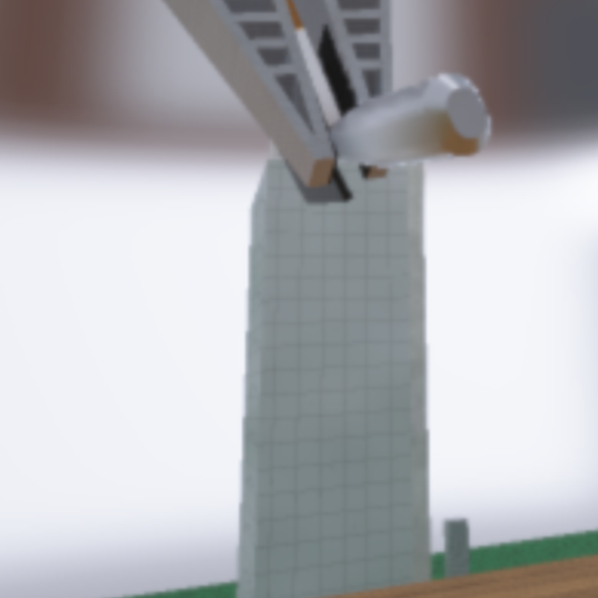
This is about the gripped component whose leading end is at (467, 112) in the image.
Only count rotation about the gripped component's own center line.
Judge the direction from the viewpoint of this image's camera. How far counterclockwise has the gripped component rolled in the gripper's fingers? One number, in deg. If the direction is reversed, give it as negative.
+20
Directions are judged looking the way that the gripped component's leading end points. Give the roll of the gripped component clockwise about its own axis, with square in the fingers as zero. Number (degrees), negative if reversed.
+20
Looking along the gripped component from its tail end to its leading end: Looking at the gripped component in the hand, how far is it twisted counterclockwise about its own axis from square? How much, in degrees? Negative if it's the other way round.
-20
